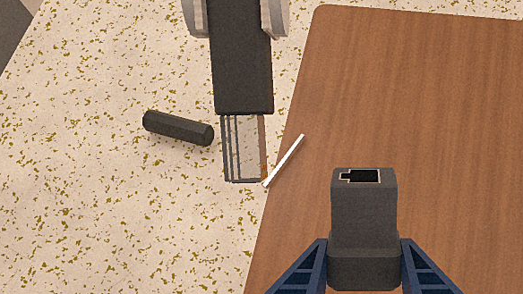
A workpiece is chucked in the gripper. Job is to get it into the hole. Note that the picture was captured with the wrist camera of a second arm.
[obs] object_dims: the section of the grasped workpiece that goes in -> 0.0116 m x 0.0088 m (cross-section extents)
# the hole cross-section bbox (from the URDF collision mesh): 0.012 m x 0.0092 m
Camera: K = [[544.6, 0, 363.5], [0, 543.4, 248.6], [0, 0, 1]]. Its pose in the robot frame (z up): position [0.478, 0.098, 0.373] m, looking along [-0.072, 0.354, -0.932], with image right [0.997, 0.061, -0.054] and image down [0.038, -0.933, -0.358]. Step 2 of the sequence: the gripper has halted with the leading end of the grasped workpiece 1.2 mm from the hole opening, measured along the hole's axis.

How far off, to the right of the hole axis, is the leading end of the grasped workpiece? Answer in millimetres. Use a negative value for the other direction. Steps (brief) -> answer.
Tip at (250, 180), hole at (364, 175)
Gap along the axis ≈ 1.2 mm
Pushed straight in, it lands at (250, 185)
Its miss has a component of 113.3 px left
Scale that way ≈ 4.15 px/mm
Offset = 113.3 / 4.15 = 27.3 mm
Answer: -27.3

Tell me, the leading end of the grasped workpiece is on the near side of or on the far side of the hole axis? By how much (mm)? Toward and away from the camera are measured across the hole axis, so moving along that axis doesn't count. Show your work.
Tip at (250, 180), hole at (364, 175)
Gap along the axis ≈ 1.2 mm
Pushed straight in, it lands at (250, 185)
Its miss has a component of 5.9 px to the near side
Scale that way ≈ 1.18 px/mm
Offset = 5.9 / 1.18 = 5.0 mm
Answer: Near side, 5.0 mm

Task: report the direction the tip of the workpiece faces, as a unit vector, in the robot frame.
[0.04, -0.82, -0.57]

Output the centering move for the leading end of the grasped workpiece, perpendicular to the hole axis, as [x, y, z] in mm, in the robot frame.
[25.9, 7.1, -7.0]

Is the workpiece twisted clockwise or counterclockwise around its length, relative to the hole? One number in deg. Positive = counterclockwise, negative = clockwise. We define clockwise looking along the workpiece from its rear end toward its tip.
+2

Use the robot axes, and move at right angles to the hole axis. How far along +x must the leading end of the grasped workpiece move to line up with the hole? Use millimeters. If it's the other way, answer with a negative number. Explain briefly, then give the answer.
Move right ≈ 27.3 mm, along [0.98, 0.13, -0.13]
Move to the far side ≈ 5.0 mm, along [-0.18, 0.69, -0.70]
x: 27.3 × 0.98 + 5.0 × -0.18 = 25.9 mm
Answer: +25.9

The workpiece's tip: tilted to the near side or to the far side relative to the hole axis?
Near side

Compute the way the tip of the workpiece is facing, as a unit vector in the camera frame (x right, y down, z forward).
[0.02, 0.97, 0.23]

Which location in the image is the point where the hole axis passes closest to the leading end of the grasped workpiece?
(364, 171)
